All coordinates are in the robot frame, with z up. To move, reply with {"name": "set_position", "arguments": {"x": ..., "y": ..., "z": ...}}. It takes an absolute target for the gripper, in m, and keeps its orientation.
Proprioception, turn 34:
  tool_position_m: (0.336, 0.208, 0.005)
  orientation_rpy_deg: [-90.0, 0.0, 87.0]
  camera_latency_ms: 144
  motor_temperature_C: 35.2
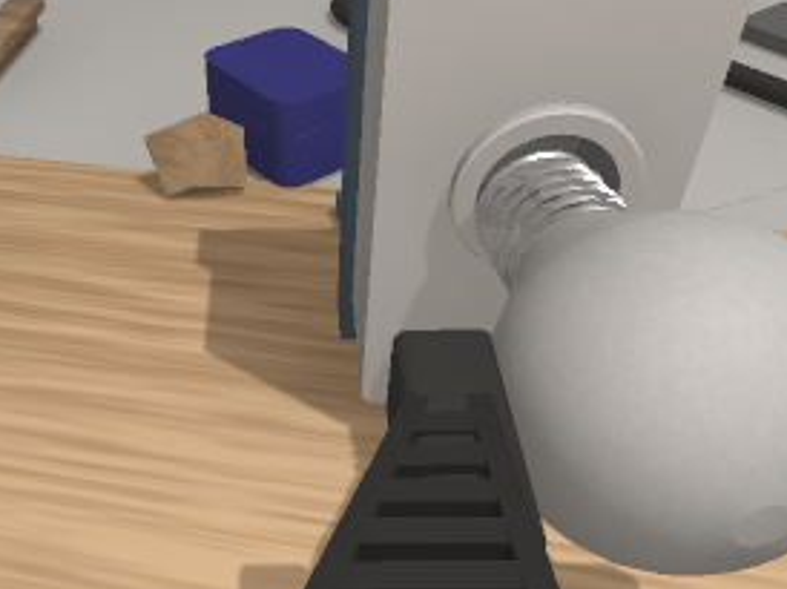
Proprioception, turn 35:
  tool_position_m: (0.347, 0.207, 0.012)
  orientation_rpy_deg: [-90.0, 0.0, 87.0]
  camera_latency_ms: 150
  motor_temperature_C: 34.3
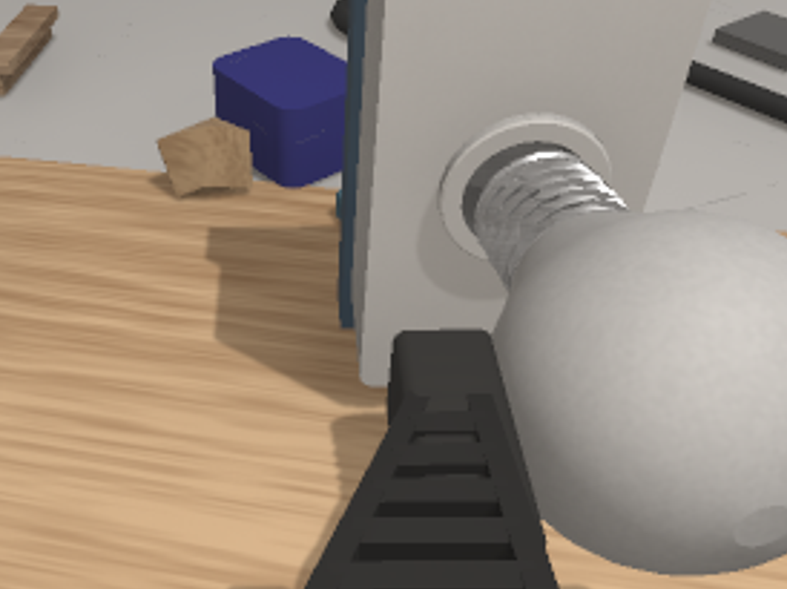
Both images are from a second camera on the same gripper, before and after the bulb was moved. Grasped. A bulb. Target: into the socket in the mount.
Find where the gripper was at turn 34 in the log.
(0.336, 0.208, 0.005)
